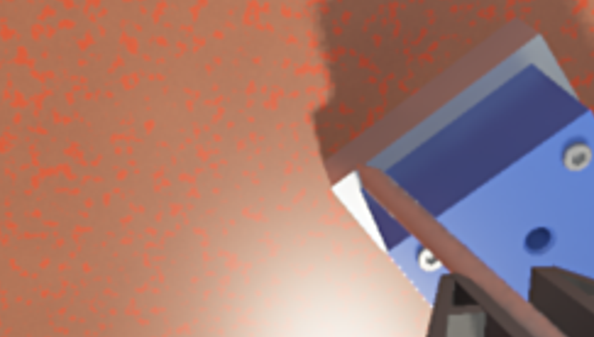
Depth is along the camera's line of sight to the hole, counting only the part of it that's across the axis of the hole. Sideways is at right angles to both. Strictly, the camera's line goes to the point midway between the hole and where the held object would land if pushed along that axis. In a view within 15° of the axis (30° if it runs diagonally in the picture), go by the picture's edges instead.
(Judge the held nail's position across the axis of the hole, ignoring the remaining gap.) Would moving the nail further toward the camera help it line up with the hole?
No
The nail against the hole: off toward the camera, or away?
toward the camera
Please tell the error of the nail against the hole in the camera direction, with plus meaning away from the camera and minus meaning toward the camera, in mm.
-33 mm
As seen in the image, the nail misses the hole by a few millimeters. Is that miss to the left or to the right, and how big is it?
To the left, 18 mm
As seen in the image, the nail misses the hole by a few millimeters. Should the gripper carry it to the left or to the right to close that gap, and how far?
To the right, 18 mm
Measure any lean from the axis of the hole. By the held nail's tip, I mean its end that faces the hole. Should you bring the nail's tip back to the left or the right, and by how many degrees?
The right, 10°
